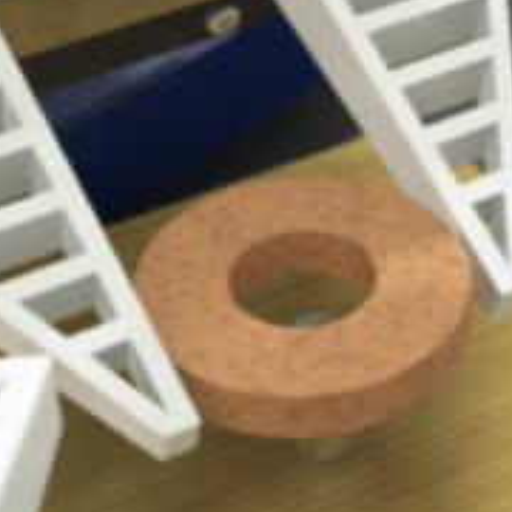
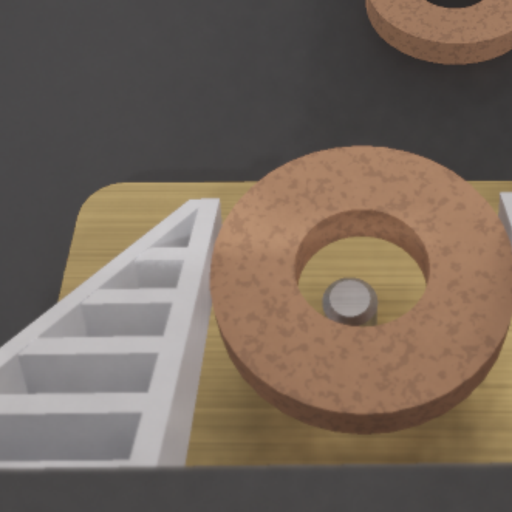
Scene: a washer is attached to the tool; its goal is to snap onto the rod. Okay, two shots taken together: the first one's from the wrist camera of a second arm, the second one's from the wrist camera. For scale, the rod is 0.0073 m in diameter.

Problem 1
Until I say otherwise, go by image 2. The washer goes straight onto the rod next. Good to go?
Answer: Yes. It's lined up and straight, so slide it straight on.
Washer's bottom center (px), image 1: x=304, y=320
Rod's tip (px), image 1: x=317, y=328
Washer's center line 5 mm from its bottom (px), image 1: x=302, y=287
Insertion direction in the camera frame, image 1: [0.02, 0.77, 0.63]
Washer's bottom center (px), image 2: x=361, y=291
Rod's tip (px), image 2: x=349, y=298
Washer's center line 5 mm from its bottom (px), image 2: x=361, y=271
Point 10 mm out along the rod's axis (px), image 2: x=349, y=257
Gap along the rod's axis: 2 mm
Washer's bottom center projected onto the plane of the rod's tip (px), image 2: x=361, y=298
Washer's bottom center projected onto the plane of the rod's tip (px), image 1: x=305, y=332
